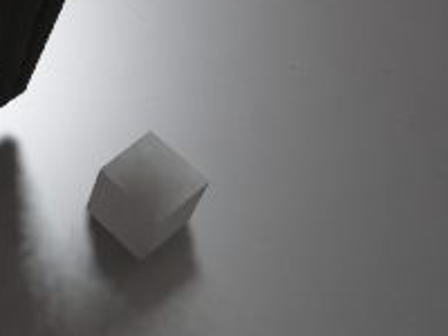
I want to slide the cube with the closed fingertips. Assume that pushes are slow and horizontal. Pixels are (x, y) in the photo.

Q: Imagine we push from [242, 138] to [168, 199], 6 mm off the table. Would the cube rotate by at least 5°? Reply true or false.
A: true
